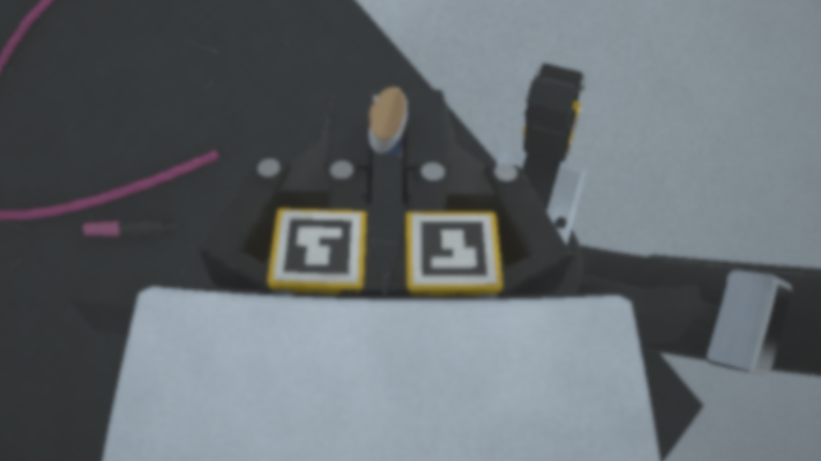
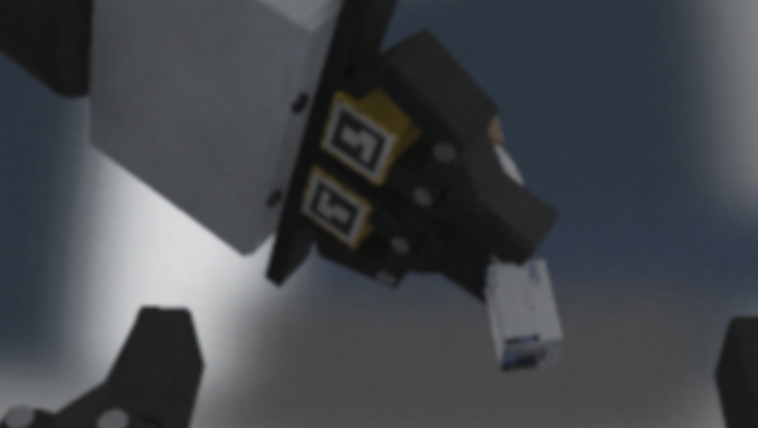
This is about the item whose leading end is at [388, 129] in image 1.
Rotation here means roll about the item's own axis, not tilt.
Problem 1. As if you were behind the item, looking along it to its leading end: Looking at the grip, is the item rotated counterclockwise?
No
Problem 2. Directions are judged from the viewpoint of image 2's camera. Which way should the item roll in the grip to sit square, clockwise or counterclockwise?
Clockwise
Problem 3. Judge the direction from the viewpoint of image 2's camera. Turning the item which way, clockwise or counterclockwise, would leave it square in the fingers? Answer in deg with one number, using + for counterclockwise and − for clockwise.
-17
